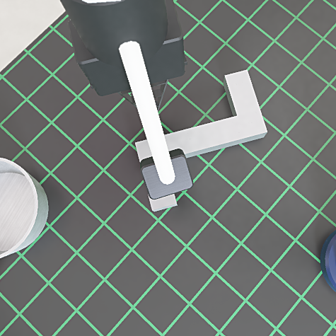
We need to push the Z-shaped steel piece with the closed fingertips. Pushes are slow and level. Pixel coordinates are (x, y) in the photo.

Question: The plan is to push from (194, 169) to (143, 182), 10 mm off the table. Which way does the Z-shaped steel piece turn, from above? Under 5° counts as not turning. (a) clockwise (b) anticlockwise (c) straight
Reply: a
